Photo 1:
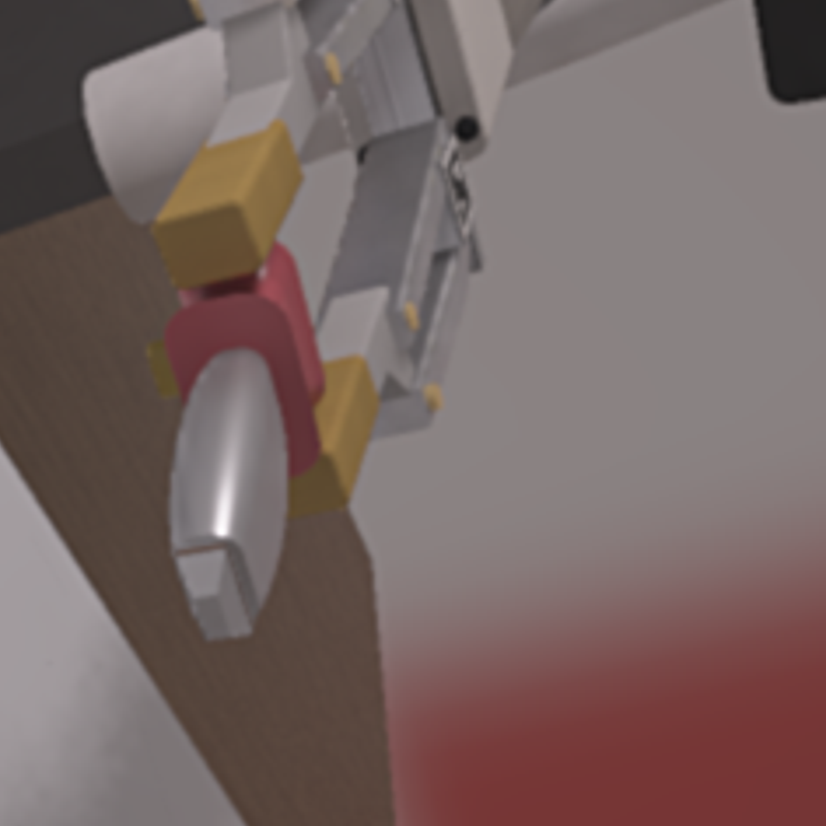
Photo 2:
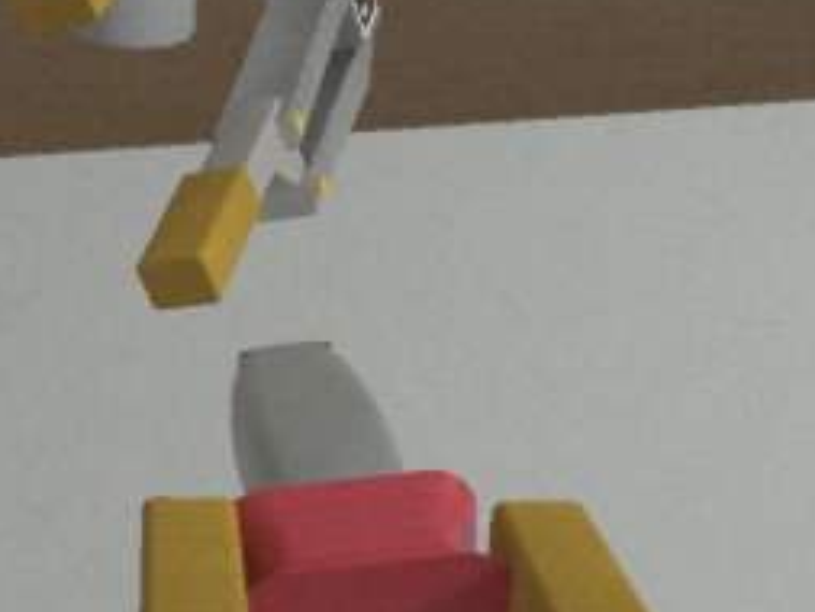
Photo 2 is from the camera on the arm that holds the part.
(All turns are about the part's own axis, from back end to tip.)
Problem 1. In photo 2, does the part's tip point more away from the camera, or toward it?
away
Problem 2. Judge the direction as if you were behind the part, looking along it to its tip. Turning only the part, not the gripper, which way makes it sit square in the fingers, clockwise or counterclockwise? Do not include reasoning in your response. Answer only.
clockwise
